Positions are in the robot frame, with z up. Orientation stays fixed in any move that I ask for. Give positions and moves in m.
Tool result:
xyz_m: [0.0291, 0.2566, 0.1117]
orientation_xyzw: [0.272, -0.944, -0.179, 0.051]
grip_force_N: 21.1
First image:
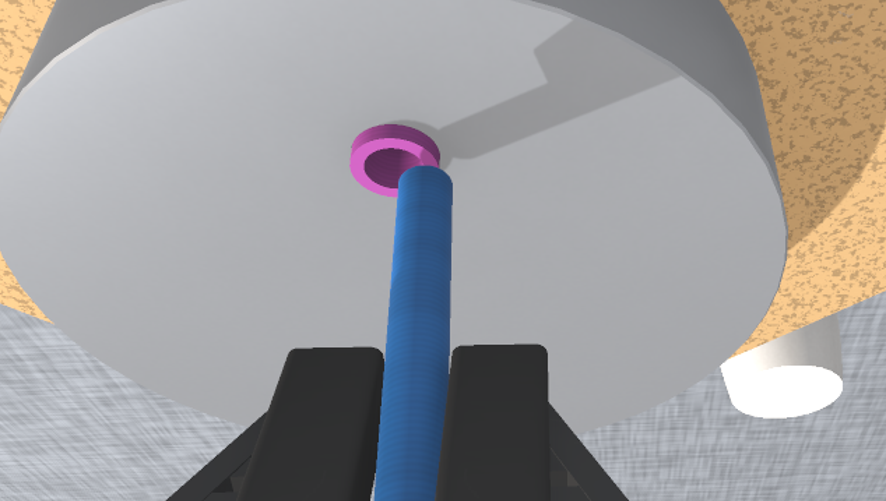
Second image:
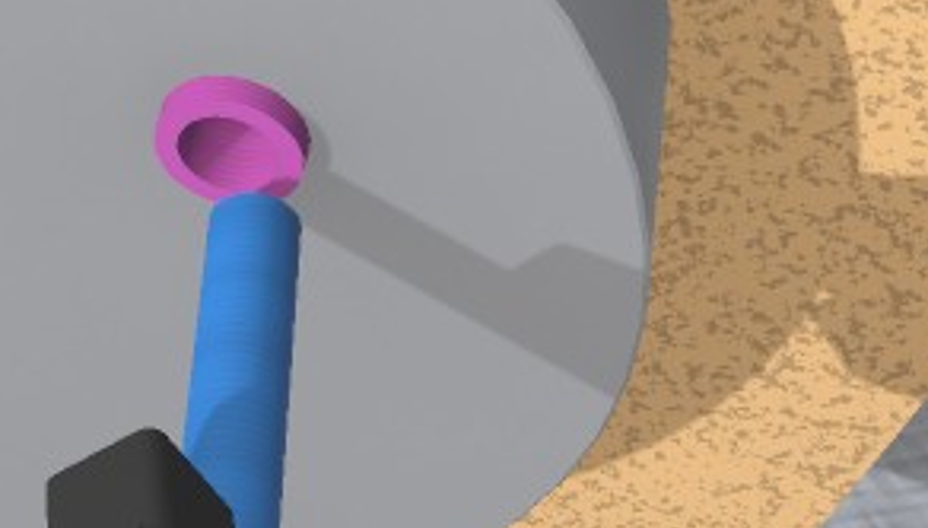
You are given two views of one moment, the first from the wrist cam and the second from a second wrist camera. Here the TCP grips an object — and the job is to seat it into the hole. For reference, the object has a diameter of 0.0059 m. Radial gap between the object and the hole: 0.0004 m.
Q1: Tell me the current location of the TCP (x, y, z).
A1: [0.0291, 0.2566, 0.1117]

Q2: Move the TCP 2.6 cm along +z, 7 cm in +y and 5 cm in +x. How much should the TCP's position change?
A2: [0.0500, 0.0700, 0.0260]
